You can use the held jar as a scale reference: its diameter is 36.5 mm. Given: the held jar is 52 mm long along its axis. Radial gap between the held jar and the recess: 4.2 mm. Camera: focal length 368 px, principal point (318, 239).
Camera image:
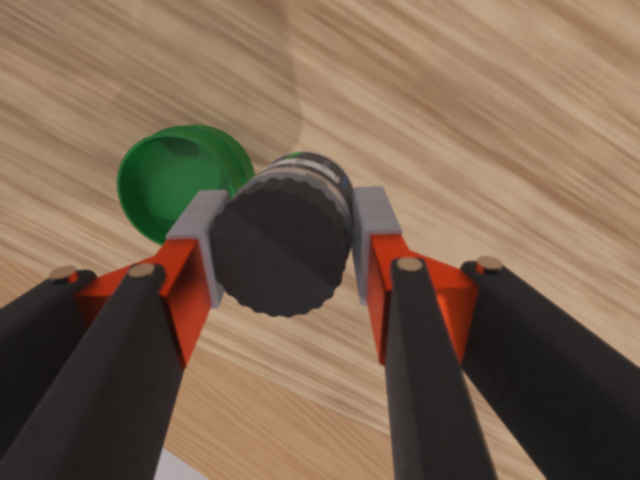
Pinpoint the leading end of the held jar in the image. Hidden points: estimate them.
(306, 198)

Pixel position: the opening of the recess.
(175, 194)

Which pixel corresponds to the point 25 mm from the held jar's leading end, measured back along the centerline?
(295, 221)

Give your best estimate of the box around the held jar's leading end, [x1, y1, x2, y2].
[264, 155, 350, 238]

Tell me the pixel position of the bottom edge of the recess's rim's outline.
(182, 247)

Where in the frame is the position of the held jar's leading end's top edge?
(306, 155)

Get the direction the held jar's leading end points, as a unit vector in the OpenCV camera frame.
[0.12, -0.38, 0.92]

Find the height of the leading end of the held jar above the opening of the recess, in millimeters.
8.1 mm

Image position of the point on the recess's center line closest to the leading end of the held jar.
(167, 199)

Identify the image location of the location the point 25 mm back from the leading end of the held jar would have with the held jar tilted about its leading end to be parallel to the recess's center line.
(302, 216)

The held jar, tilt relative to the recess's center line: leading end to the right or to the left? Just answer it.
right

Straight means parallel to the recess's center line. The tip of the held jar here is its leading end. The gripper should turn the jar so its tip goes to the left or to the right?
So the tip goes to the left.

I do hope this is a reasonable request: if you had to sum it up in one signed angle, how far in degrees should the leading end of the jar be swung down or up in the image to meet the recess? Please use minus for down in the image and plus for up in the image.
-3.4°

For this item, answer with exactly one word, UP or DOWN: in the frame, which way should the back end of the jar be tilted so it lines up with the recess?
UP
